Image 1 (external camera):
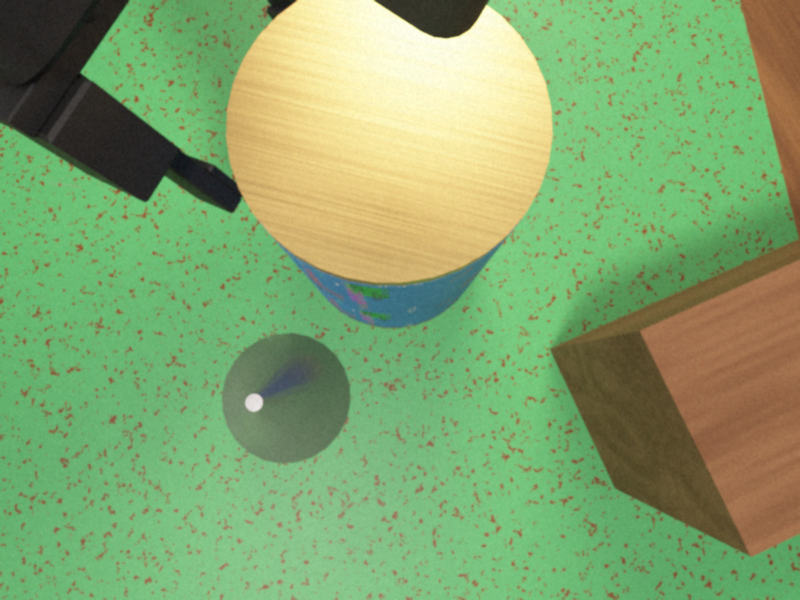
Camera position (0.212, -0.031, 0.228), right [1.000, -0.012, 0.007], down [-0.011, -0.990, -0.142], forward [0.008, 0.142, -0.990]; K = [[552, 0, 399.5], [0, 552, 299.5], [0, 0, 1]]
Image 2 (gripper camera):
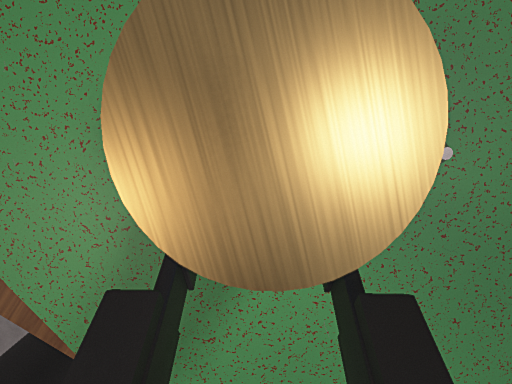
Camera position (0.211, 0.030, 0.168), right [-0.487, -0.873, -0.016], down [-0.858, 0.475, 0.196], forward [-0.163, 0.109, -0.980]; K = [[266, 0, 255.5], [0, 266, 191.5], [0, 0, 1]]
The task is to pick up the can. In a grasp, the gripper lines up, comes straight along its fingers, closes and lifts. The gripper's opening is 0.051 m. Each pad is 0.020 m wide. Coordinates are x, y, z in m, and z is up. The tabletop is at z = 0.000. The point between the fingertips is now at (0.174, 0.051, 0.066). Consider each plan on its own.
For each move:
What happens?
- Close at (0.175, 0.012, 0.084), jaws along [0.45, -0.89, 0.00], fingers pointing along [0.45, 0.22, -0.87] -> A finger catches its edge, and pushes it aside.
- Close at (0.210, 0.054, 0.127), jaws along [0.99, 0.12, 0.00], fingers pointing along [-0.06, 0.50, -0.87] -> The fingers miss it, and close on air.
